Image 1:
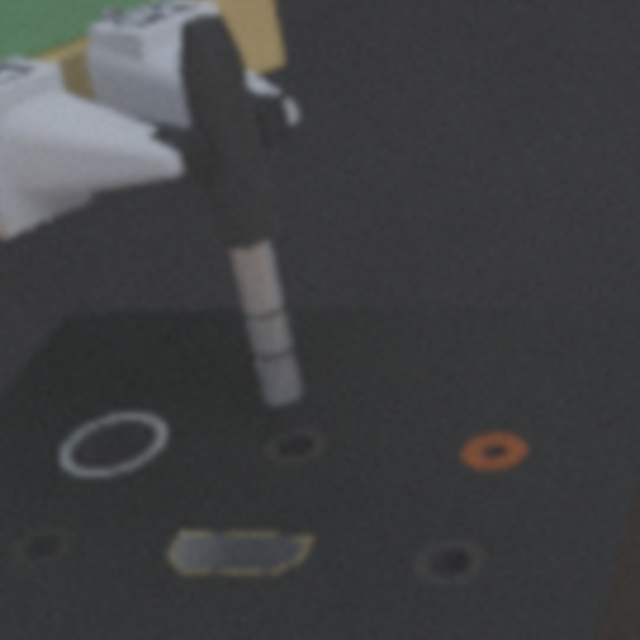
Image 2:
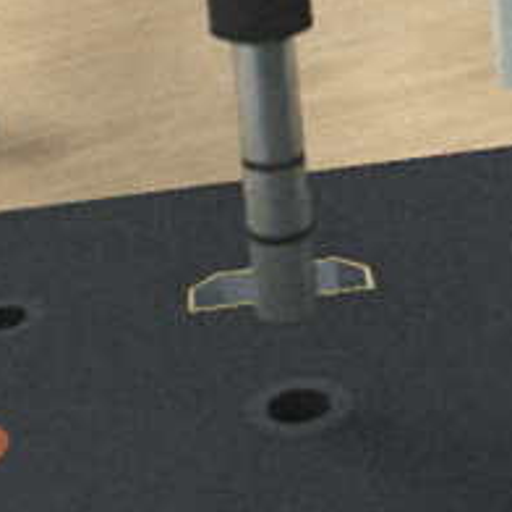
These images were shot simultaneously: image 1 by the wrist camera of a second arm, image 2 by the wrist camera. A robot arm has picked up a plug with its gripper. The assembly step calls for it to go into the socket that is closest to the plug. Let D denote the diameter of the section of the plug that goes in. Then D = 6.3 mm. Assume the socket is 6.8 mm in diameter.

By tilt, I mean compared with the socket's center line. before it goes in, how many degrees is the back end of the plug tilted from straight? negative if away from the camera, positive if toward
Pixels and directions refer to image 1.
-3°

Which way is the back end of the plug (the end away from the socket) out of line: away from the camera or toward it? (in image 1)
Away from the camera
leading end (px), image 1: [284, 399]
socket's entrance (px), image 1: [295, 446]
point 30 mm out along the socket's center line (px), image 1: [260, 292]
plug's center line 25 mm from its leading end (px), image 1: [254, 264]
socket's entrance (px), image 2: [298, 406]
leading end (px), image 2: [288, 316]
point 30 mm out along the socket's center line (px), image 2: [264, 119]
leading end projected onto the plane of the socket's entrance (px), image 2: [298, 405]
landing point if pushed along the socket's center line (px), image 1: [295, 446]

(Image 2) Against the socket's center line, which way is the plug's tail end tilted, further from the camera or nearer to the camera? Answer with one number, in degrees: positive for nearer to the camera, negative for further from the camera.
3

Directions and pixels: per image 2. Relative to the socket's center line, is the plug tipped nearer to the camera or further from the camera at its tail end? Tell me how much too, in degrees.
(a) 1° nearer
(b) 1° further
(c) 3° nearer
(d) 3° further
c
